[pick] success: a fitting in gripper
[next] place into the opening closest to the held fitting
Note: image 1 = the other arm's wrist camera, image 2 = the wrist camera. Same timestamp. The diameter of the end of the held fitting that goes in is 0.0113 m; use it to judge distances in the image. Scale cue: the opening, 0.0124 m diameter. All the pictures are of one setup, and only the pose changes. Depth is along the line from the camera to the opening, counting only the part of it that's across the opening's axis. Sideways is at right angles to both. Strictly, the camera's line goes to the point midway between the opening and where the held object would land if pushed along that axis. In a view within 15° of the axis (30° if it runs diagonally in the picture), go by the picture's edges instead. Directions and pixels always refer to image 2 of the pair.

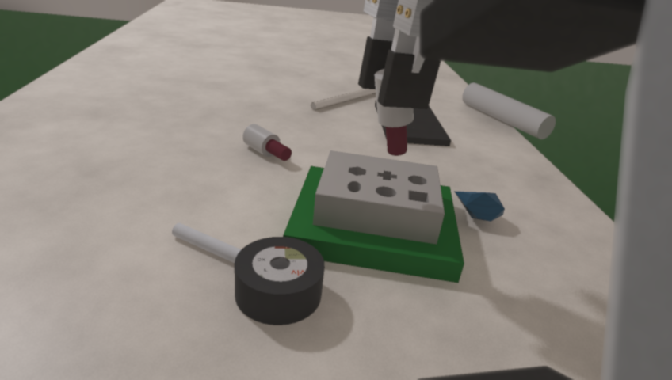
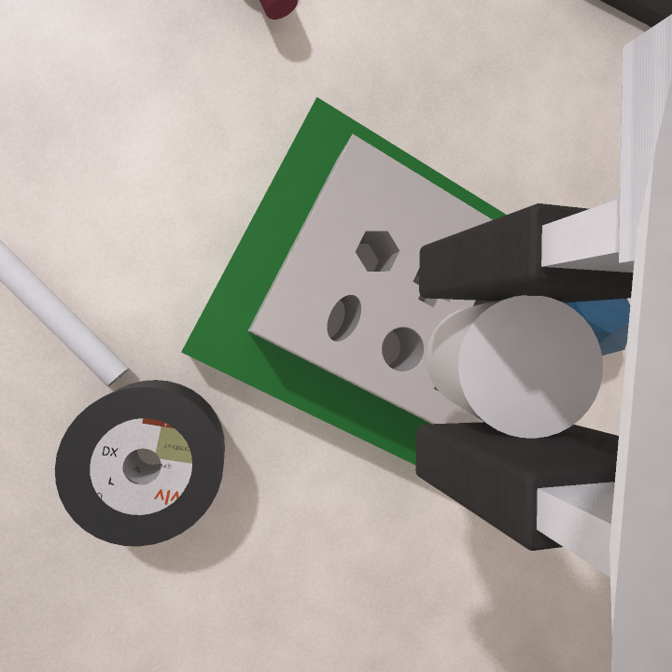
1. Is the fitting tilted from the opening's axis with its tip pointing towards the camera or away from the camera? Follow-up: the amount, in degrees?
Away, 13°

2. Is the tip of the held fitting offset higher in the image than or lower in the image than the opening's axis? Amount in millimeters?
0 mm
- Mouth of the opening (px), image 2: [403, 349]
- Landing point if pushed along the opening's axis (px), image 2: [411, 349]
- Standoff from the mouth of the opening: 26 mm

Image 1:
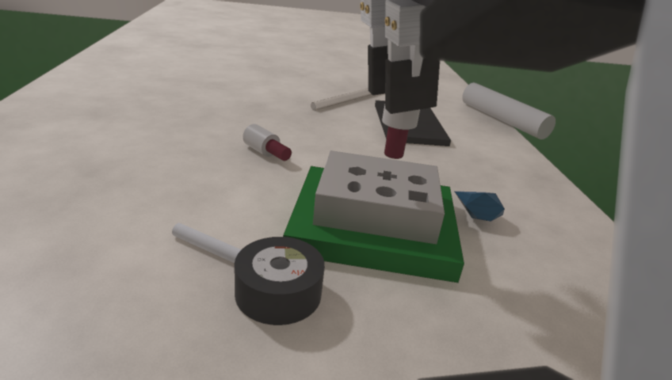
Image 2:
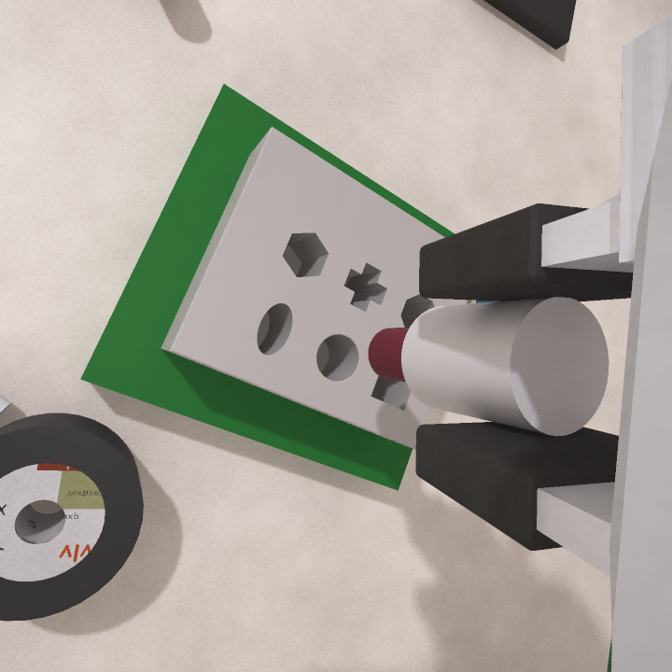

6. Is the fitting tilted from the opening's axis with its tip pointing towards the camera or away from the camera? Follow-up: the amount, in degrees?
0°

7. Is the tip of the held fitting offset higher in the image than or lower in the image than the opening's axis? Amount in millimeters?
Higher, 2 mm

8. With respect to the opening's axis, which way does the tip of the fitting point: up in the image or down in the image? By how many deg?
0°
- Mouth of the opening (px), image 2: [338, 358]
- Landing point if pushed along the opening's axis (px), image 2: [343, 350]
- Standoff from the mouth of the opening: 23 mm

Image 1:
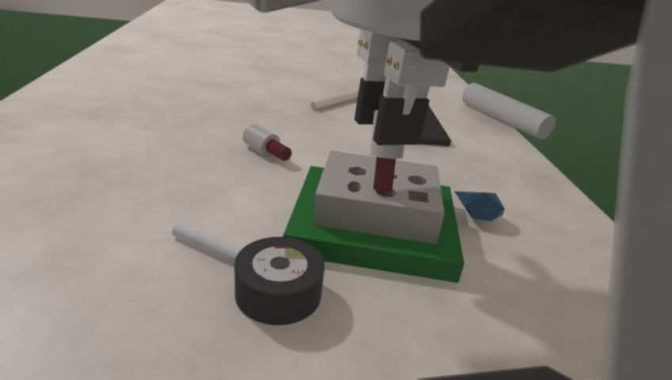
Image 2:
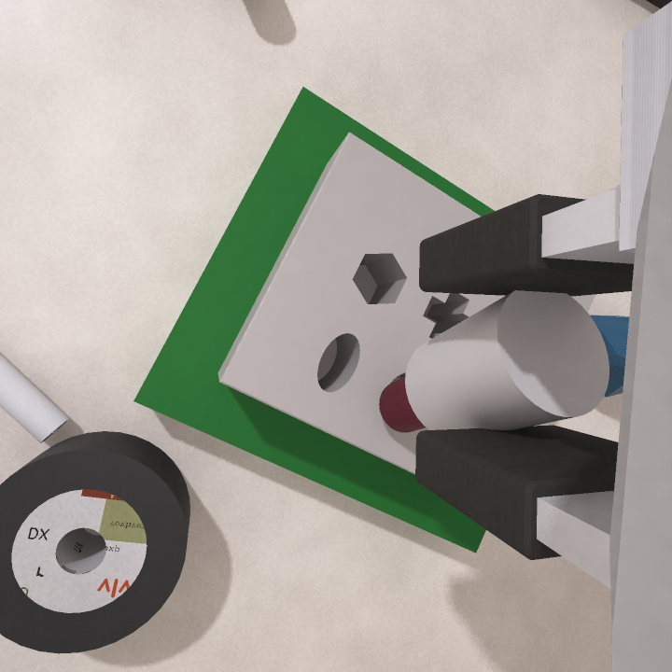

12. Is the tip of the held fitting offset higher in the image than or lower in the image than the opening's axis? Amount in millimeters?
Lower, 2 mm

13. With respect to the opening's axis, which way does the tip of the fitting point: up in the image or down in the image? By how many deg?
Down, 20°
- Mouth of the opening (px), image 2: [411, 399]
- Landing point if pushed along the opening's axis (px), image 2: [397, 405]
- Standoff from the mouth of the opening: 2 mm

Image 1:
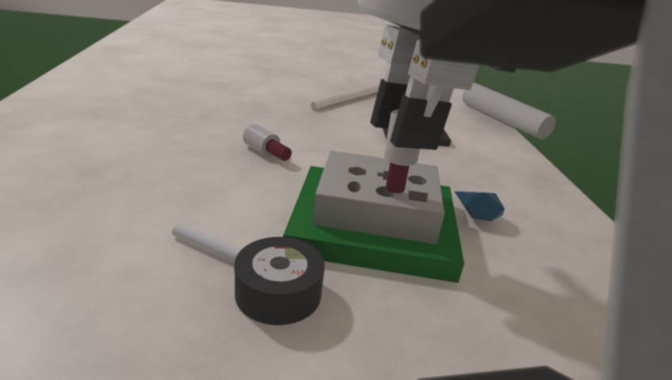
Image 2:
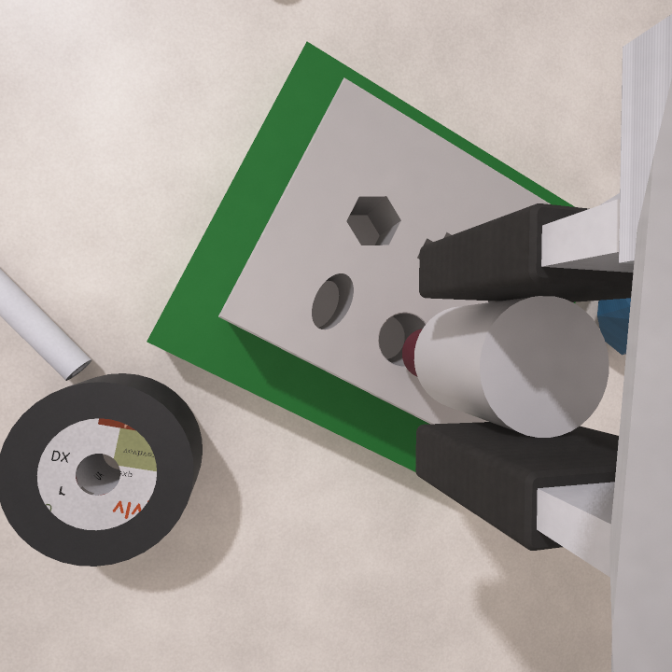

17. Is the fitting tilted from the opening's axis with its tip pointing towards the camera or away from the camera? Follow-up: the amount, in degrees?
Towards, 1°

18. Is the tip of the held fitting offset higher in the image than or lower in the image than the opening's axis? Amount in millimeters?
Lower, 2 mm

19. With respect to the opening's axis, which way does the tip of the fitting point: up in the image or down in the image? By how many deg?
Down, 2°
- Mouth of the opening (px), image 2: [404, 339]
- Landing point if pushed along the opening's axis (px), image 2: [420, 352]
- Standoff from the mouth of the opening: 3 mm

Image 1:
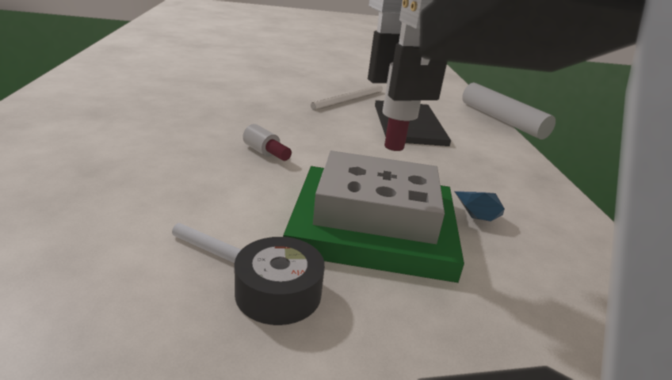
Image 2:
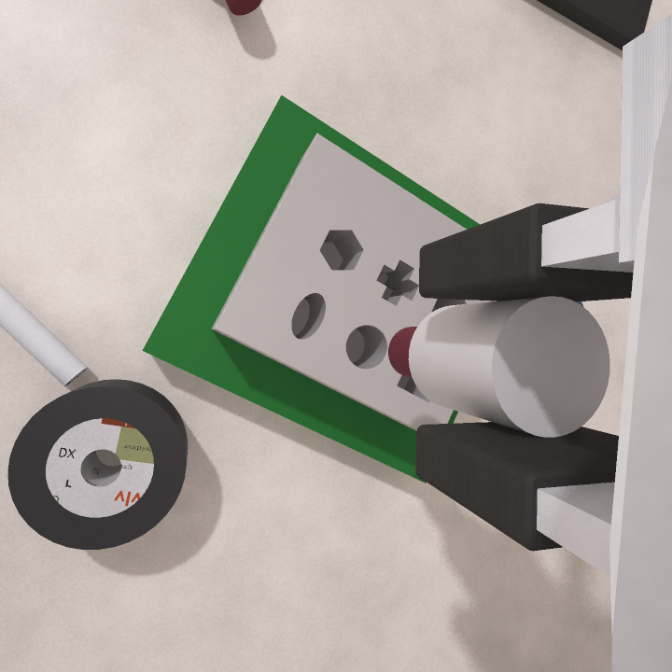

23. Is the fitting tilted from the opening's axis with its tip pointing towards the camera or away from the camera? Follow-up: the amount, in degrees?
0°

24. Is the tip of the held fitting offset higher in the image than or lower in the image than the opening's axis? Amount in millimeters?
0 mm

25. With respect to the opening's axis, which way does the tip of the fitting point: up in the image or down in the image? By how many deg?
0°
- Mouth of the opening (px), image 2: [367, 347]
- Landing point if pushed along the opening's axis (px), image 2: [367, 347]
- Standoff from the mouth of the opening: 29 mm

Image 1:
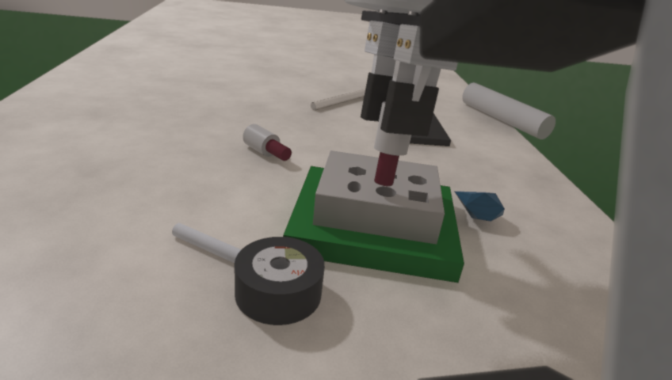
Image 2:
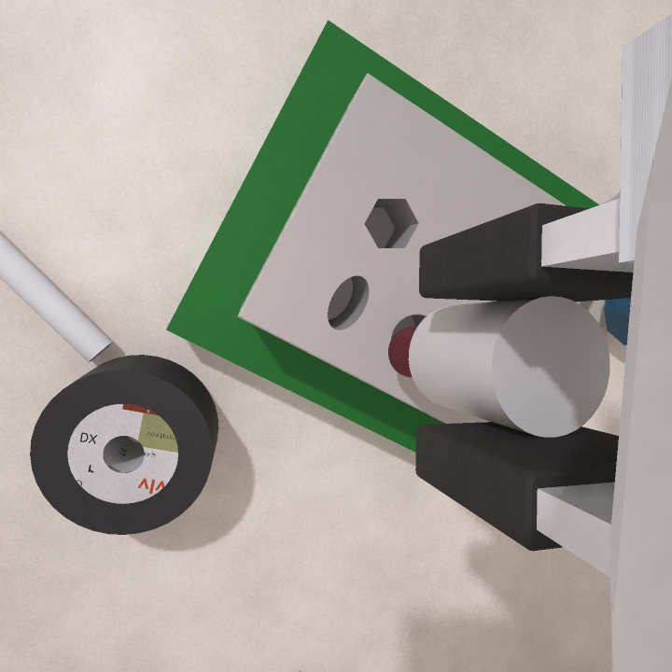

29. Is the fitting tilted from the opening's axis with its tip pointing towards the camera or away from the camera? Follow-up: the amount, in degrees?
Towards, 2°

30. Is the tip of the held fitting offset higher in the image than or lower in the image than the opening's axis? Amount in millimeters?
Lower, 3 mm

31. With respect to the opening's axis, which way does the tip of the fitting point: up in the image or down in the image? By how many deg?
Down, 11°
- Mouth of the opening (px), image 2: [416, 340]
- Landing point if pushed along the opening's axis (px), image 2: [401, 346]
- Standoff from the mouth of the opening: 7 mm
